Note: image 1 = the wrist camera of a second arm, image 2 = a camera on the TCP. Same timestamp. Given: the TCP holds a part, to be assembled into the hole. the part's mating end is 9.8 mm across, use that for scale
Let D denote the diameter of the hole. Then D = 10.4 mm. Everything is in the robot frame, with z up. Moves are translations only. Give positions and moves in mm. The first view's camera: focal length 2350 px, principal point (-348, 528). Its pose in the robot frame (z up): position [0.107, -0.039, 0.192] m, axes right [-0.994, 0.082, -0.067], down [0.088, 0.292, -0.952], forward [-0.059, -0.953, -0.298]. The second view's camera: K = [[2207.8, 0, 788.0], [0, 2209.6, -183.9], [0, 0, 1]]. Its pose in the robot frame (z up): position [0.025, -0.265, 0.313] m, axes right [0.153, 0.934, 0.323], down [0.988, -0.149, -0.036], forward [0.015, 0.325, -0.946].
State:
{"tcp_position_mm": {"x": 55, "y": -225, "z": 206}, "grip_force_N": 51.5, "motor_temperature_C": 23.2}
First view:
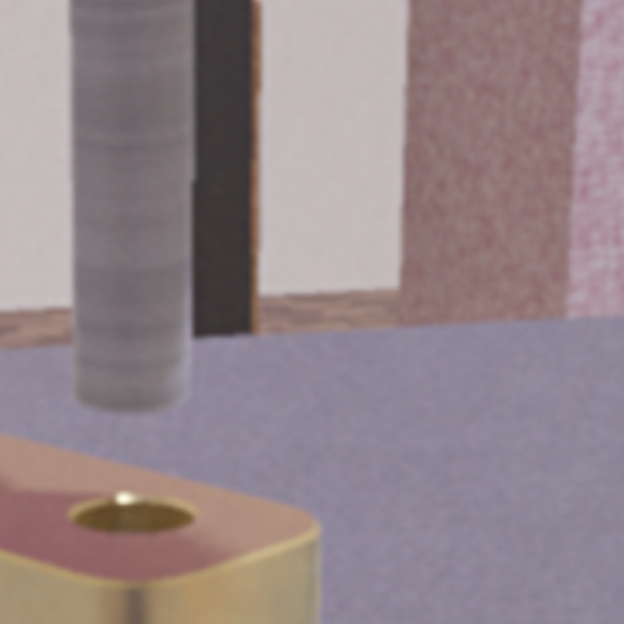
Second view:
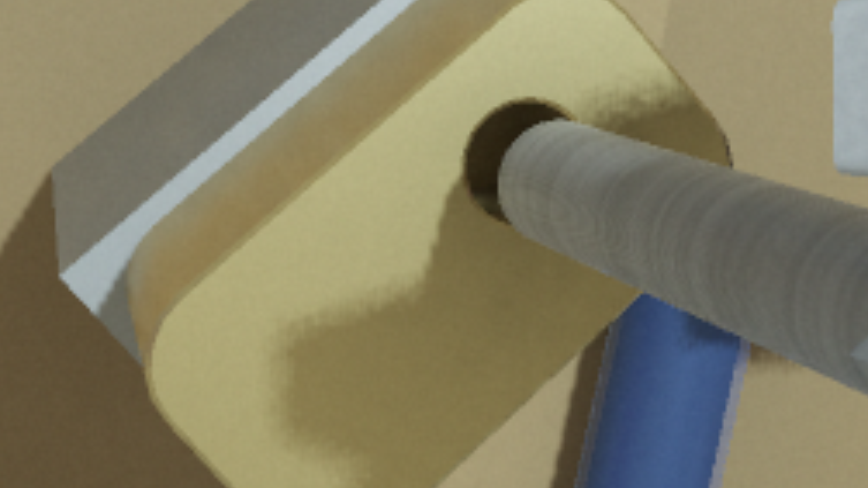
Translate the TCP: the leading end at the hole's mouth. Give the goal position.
{"x": 55, "y": -225, "z": 195}
